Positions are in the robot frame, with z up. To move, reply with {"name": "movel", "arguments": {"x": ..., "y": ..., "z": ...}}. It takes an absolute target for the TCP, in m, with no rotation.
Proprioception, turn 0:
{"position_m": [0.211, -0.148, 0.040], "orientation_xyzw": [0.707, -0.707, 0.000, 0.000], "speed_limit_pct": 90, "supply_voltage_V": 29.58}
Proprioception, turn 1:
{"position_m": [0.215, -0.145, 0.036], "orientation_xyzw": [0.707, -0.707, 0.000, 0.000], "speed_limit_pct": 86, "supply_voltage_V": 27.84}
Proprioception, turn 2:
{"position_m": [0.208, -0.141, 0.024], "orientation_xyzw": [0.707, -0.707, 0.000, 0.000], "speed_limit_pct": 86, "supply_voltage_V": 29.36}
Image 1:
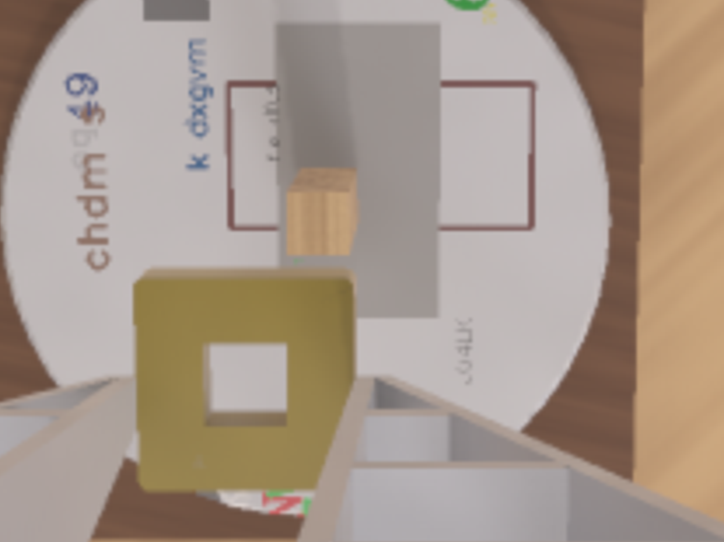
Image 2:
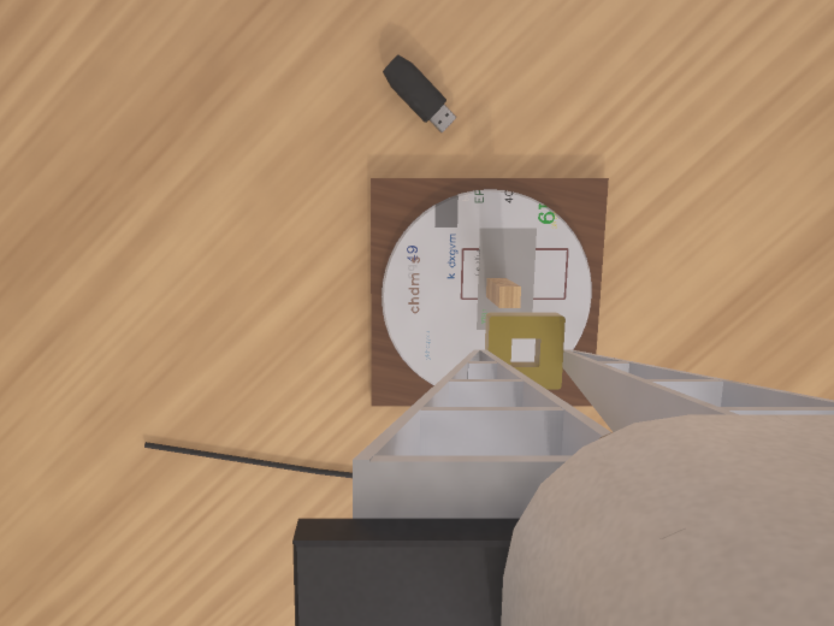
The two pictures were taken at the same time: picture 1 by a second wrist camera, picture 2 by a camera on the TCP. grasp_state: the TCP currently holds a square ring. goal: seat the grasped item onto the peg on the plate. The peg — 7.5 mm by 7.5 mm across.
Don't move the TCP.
{"name": "movel", "arguments": {"x": 0.208, "y": -0.141, "z": 0.024}}

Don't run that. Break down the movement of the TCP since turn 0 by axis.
[-0.003, 0.007, -0.016]

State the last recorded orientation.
[0.707, -0.707, 0.000, 0.000]
